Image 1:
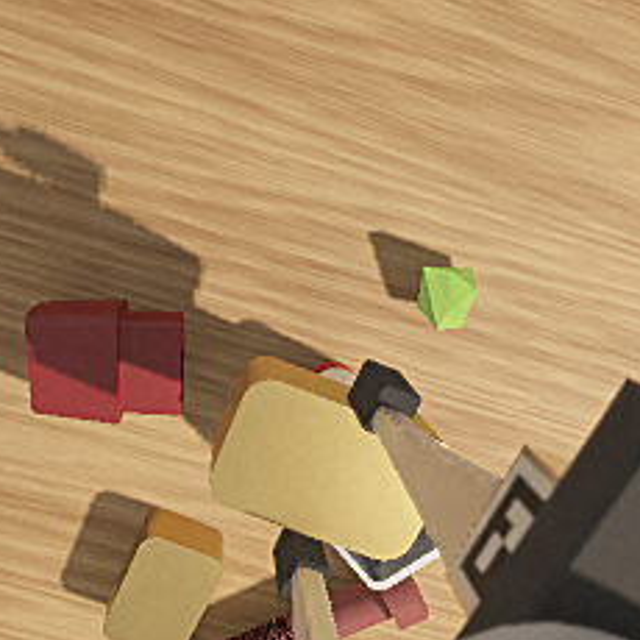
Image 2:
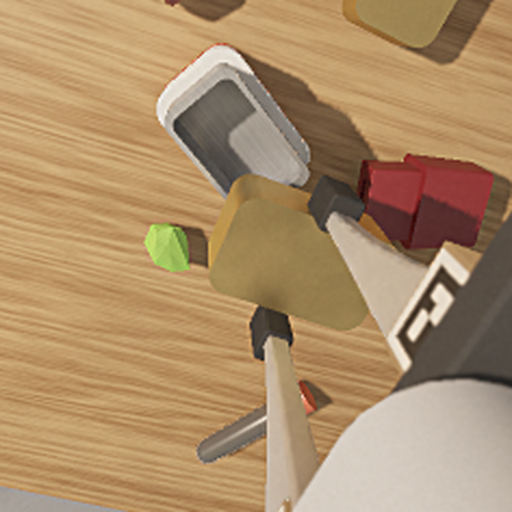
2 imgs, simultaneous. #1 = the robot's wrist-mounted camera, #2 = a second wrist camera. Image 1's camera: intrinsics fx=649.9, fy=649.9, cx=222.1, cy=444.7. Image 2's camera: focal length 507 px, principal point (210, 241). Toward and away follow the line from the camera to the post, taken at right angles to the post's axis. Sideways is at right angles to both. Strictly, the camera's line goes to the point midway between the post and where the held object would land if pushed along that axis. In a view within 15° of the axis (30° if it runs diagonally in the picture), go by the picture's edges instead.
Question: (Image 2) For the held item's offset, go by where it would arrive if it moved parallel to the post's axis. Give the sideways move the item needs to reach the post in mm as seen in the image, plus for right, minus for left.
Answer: -7.4 mm

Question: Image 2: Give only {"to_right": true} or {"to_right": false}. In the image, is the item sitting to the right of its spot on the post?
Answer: {"to_right": true}

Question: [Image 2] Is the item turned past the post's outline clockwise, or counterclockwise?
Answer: counterclockwise

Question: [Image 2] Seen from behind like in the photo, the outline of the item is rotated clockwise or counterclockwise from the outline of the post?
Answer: counterclockwise

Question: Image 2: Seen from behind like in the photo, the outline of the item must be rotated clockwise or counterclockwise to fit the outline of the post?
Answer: clockwise

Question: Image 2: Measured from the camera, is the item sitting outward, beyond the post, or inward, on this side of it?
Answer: Outward
